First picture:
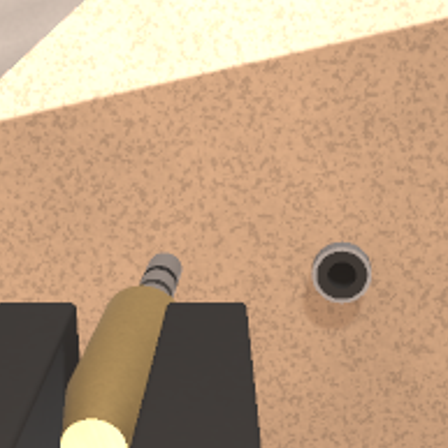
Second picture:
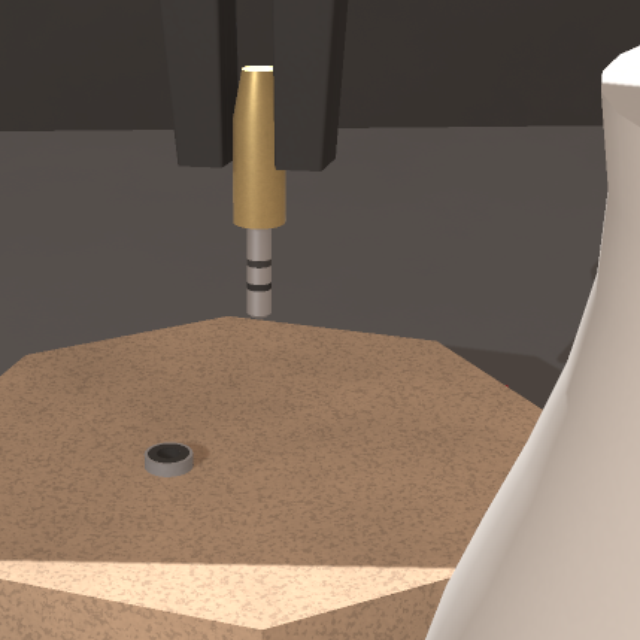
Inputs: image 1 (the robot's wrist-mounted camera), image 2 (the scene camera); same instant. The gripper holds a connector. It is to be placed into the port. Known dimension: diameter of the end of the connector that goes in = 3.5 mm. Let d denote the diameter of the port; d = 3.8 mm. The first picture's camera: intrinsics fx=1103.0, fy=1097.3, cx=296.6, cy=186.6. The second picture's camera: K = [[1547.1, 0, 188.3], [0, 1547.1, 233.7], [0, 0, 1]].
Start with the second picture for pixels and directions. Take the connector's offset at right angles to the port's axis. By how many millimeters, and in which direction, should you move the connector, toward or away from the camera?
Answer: 16 mm away from the camera

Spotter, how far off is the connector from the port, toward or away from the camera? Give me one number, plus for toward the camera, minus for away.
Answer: +16 mm

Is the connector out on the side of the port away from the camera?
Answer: No

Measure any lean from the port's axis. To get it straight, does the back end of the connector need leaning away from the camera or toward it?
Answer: Toward the camera

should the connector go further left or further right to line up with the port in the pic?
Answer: further left

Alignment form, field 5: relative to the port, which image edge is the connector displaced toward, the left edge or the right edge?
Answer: Right edge

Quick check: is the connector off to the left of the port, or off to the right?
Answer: It's off to the right.
